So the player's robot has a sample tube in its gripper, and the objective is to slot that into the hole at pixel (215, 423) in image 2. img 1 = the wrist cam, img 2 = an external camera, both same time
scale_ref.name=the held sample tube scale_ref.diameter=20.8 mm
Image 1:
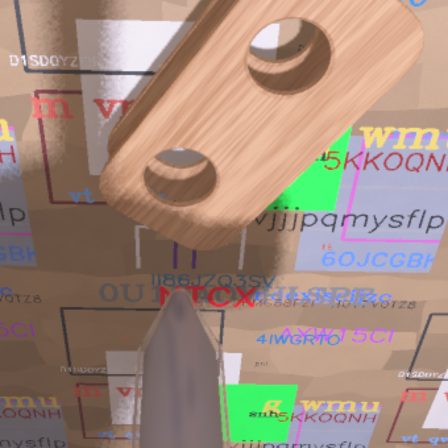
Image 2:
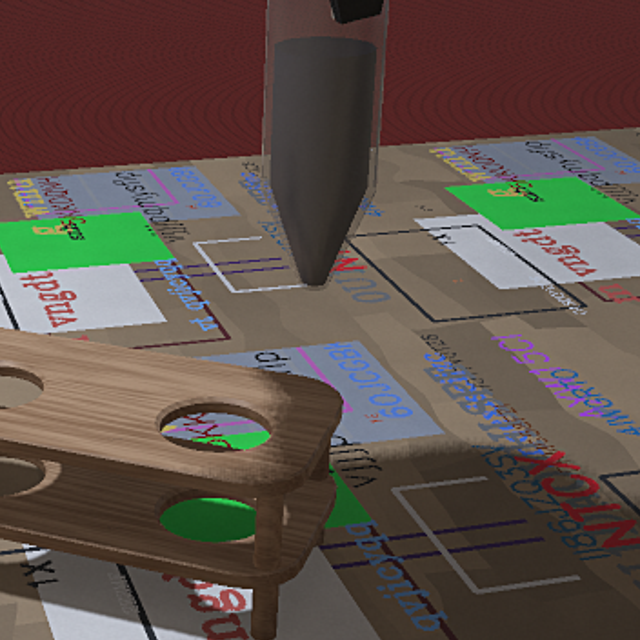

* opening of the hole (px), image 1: (180, 180)
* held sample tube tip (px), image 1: (179, 294)
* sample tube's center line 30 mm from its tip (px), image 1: (180, 398)
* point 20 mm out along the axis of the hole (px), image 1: (179, 227)
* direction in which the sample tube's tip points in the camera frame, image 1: [-0.03, -0.54, 0.84]
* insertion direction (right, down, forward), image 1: [0.00, -0.54, 0.84]
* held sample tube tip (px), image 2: (313, 285)
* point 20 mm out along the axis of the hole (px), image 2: (218, 328)
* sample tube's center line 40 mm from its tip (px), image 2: (324, 71)
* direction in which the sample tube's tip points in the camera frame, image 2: [0.01, 0.90, 0.43]
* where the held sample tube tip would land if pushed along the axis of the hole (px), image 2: (305, 412)
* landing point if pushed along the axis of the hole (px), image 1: (180, 227)

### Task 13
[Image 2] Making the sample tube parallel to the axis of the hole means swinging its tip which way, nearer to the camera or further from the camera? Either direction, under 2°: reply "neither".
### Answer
neither

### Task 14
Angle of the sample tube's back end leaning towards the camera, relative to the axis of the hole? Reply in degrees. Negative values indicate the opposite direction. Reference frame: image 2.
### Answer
-1

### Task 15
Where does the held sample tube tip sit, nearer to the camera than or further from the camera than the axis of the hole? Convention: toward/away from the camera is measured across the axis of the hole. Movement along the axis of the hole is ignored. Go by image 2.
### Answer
further

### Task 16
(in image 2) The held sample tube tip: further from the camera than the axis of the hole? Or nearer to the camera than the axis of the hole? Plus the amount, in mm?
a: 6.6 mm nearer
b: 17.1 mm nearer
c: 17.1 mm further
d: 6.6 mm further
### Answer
d

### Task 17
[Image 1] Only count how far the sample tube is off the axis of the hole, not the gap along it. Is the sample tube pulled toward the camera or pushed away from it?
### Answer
pushed
